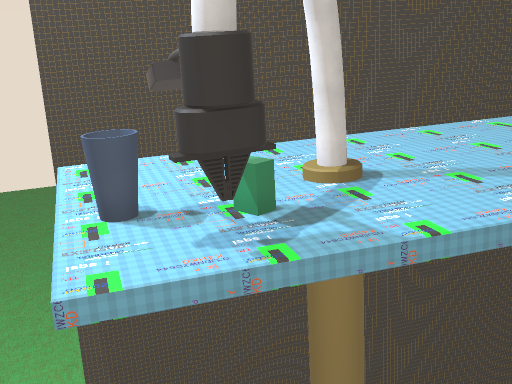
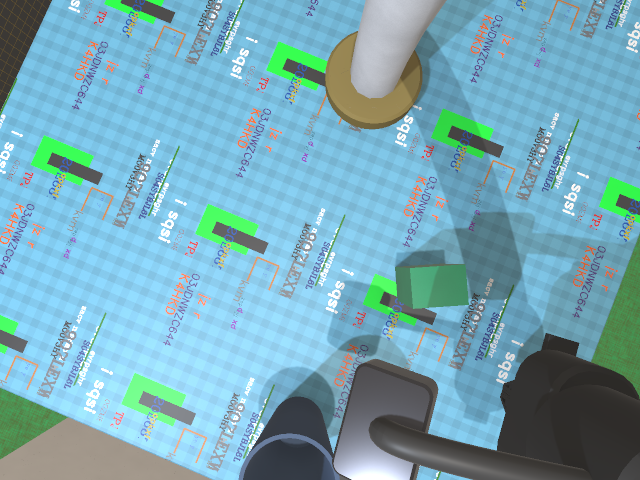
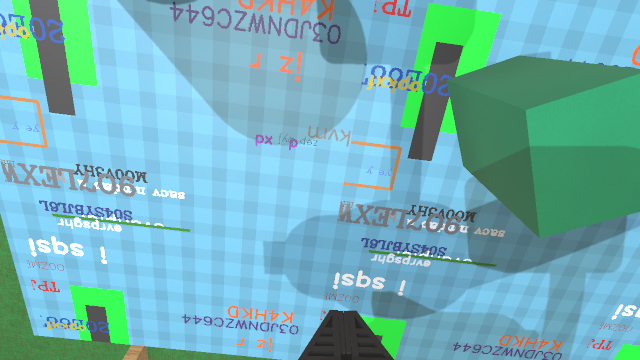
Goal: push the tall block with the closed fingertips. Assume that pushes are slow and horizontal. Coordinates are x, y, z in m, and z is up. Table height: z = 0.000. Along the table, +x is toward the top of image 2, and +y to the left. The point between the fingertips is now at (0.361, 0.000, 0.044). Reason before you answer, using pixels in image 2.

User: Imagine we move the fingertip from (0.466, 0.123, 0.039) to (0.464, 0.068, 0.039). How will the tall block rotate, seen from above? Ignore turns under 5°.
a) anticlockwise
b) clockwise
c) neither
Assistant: Center of mass: (428, 284)
Path: (357, 264) to (421, 266)
Looking along the push, its line passes 0.015 m left of the center of mass.
Pushing on the left turns it clockwise.
Answer: b
